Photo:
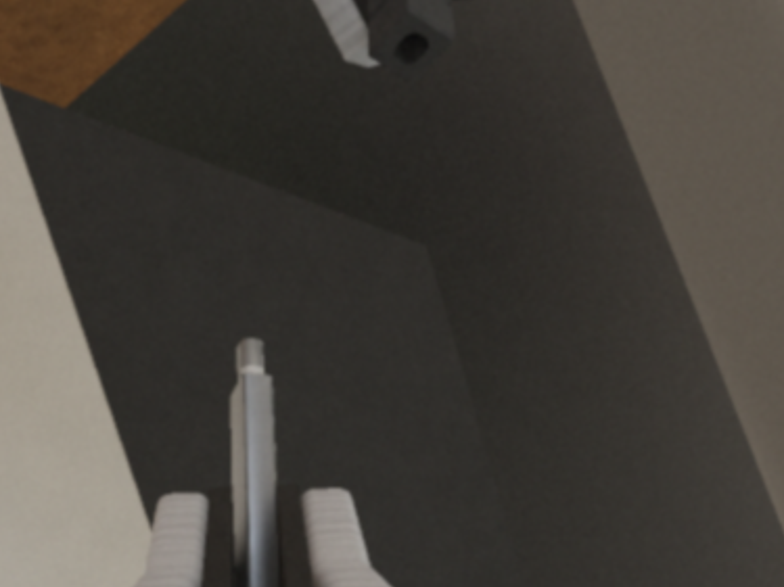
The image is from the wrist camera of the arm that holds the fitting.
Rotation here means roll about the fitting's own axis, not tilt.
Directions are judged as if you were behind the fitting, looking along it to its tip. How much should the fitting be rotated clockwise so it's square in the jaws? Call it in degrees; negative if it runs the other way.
-13
